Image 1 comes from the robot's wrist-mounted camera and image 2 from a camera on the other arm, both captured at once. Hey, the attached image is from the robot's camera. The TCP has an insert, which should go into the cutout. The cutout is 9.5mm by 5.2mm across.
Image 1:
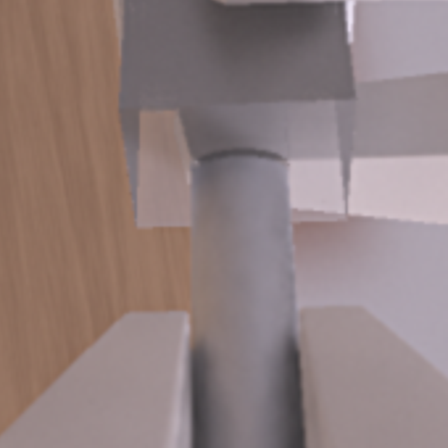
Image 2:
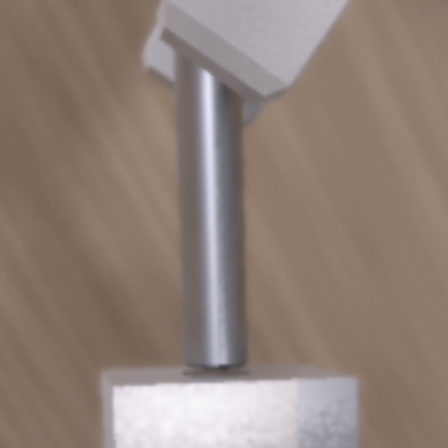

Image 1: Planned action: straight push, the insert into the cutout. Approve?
Yes. It's lined up and straight, so push it straight in.
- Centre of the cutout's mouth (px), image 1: (239, 167)
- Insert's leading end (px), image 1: (239, 171)
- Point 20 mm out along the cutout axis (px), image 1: (245, 342)
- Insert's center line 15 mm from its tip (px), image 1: (243, 299)
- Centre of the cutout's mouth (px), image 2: (216, 372)
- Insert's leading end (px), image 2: (215, 366)
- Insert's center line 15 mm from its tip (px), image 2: (210, 167)
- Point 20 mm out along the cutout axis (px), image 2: (207, 106)
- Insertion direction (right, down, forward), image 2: [0.03, 0.99, 0.14]
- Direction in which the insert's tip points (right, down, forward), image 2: [0.03, 0.99, 0.14]
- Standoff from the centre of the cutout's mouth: 0.5 mm
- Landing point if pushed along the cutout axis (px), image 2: (216, 372)
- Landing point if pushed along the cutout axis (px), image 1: (239, 167)
